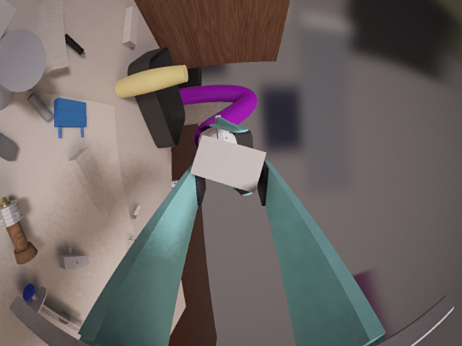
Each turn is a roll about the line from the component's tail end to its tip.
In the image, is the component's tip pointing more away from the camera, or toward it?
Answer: away

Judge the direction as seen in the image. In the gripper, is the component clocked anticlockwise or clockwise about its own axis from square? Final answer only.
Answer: clockwise

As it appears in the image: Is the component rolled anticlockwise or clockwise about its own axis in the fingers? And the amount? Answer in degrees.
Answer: clockwise, 17 degrees

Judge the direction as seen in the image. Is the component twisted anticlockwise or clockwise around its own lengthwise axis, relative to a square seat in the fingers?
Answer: clockwise

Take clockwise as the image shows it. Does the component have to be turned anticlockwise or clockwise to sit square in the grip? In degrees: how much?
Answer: anticlockwise, 17 degrees
